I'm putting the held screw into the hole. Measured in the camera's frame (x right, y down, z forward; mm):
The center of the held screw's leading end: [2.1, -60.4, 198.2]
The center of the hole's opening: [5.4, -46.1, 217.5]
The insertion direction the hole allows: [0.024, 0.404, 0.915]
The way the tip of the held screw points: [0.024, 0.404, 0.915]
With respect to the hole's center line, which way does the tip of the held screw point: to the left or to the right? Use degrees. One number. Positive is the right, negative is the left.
0
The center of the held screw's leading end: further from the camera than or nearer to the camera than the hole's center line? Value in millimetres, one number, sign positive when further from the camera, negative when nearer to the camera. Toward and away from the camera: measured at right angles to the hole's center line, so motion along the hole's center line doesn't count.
5.3
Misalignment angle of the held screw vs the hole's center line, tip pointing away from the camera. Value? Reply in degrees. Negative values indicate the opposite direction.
0
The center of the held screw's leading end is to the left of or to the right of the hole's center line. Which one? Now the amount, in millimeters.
left, 2.8 mm
